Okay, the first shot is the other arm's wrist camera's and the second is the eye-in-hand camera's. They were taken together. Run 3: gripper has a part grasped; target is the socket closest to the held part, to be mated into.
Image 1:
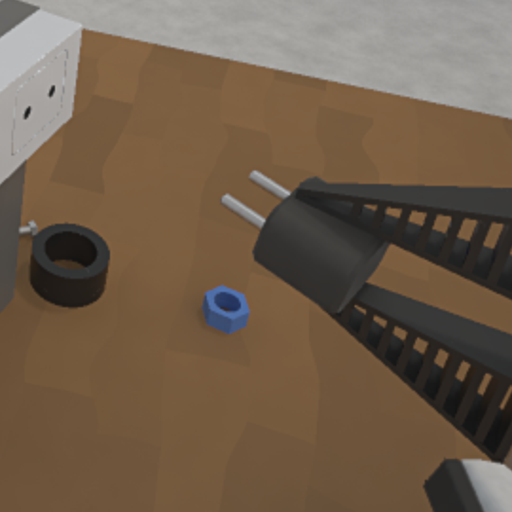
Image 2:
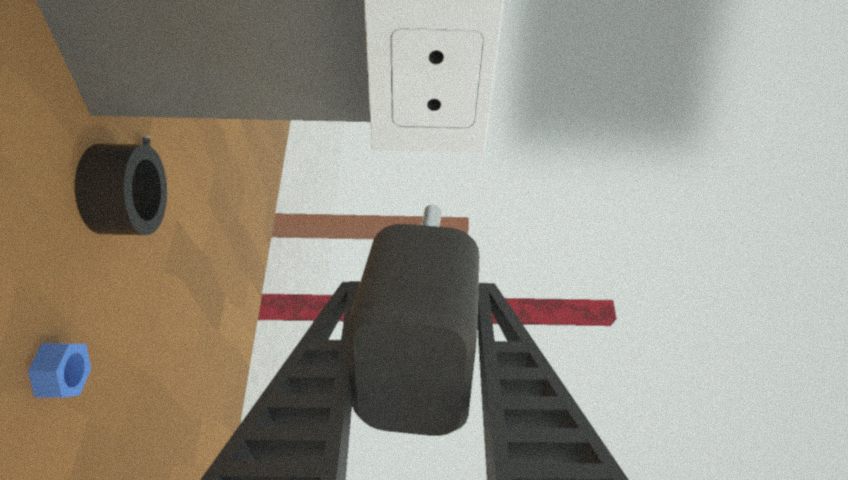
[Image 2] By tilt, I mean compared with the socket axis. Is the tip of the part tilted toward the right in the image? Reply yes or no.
yes

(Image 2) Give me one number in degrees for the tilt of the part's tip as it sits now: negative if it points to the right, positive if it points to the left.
-5°

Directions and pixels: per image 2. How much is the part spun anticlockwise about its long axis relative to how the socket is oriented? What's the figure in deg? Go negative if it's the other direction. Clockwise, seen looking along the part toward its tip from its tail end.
1

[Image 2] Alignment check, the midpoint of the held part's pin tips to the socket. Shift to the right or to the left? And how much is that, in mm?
Right, 1.9 mm

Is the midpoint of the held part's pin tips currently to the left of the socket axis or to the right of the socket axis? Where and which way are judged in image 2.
Left

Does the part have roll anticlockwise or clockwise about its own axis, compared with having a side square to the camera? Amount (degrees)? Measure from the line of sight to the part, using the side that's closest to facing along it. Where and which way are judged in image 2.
Anticlockwise, 6°

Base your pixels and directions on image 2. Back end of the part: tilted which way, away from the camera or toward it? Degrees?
Toward the camera, 11°

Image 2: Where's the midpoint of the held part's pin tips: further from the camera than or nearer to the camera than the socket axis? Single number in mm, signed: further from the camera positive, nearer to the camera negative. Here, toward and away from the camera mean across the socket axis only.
-0.2

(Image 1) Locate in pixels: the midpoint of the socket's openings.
(39, 101)

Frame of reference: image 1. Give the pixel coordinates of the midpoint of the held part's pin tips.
(237, 186)

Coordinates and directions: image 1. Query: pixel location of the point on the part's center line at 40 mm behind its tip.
(345, 256)

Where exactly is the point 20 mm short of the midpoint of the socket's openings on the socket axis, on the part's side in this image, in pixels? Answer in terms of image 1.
(85, 120)

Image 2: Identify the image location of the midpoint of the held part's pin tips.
(431, 241)

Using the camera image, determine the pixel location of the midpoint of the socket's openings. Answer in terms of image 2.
(435, 81)

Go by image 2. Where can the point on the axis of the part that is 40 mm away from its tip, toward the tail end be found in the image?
(413, 354)

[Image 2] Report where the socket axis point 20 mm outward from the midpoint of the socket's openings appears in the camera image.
(435, 113)

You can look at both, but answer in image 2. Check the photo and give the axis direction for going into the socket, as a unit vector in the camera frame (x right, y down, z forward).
[0.00, -0.72, 0.69]

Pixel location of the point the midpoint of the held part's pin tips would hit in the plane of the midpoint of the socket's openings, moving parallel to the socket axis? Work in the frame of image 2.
(429, 81)

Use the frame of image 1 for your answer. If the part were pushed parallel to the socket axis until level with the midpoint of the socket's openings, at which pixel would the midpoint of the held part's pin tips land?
(39, 106)

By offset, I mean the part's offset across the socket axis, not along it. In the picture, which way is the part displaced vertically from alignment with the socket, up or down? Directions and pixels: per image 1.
Down

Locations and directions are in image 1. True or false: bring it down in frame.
False

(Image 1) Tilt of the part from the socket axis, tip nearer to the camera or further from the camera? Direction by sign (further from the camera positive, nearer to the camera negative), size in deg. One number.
5

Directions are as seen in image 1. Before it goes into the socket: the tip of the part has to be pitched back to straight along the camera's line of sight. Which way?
Toward the lens
